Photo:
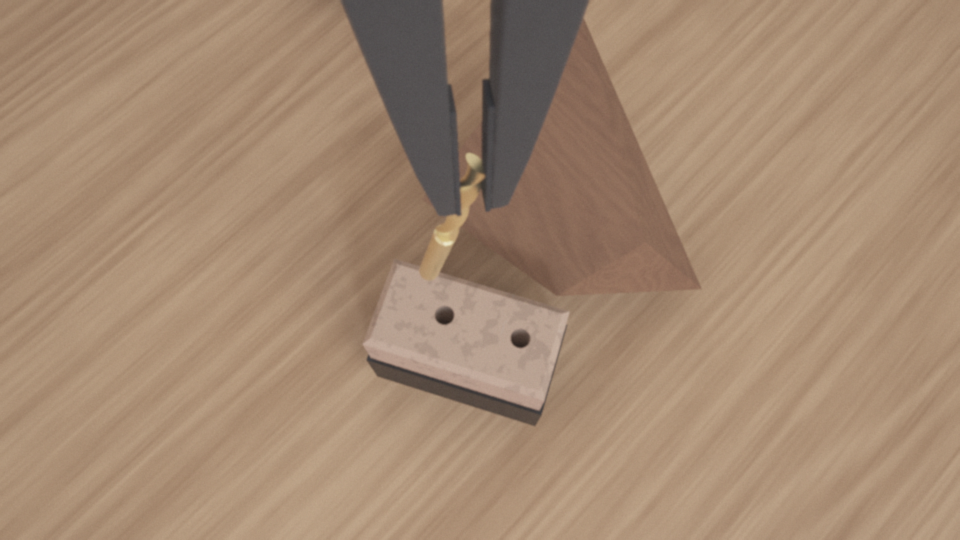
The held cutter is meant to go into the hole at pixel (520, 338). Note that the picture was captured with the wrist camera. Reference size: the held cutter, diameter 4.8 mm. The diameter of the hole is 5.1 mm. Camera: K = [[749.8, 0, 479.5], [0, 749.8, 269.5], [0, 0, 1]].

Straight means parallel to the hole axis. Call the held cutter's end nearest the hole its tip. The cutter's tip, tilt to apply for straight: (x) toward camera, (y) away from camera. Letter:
x
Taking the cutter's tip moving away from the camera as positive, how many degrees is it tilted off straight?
3°
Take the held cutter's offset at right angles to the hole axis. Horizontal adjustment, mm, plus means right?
22.4 mm
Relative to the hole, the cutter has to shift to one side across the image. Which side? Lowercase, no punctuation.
right
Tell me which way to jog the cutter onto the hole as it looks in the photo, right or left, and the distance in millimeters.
Right, 22.4 millimeters
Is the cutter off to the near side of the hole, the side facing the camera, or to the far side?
far
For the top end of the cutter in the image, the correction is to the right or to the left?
left
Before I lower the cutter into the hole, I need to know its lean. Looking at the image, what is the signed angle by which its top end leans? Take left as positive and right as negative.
-10°
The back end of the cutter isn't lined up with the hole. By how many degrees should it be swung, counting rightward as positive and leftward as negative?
-10°
